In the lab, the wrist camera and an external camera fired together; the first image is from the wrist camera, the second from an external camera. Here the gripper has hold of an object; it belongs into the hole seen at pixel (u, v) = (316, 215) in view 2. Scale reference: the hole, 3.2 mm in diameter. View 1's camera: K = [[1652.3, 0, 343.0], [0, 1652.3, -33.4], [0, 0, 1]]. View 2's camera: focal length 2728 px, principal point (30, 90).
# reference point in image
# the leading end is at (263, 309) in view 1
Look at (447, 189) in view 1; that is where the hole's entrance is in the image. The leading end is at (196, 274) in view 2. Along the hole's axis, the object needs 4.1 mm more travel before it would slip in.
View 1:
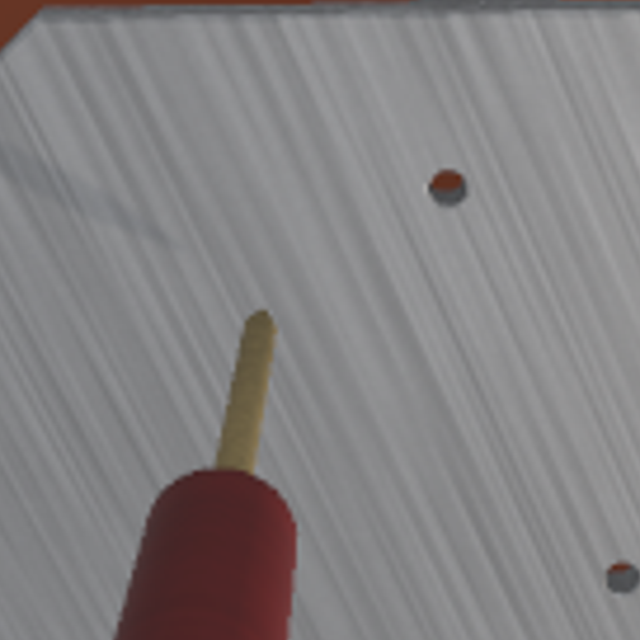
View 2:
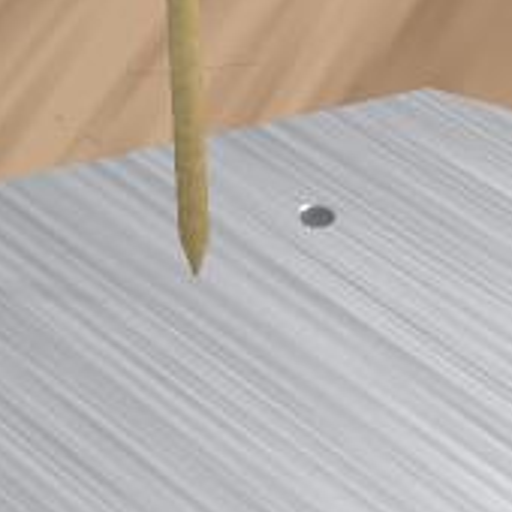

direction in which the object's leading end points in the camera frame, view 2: [0.07, 0.84, 0.53]

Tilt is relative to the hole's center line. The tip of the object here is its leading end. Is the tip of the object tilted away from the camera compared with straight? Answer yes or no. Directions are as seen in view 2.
no

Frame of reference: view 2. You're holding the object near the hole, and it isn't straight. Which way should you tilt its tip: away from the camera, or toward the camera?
away
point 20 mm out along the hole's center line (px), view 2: (325, 40)
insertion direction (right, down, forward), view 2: [0.02, 0.81, 0.59]
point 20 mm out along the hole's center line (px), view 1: (464, 299)

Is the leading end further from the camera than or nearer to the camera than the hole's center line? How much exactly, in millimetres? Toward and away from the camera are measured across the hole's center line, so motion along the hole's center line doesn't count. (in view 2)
nearer, 14.1 mm

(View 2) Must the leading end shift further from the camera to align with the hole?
yes
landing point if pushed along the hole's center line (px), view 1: (265, 287)
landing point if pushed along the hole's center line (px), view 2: (195, 309)

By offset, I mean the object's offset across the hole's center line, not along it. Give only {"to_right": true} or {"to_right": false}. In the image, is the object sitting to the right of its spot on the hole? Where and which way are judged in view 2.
{"to_right": false}

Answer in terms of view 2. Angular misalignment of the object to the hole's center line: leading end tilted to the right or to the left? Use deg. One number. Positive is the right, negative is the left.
3.1

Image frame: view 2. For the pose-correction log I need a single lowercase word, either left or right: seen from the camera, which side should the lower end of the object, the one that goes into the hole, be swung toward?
left

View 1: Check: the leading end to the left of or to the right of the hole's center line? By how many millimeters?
left, 15.4 mm
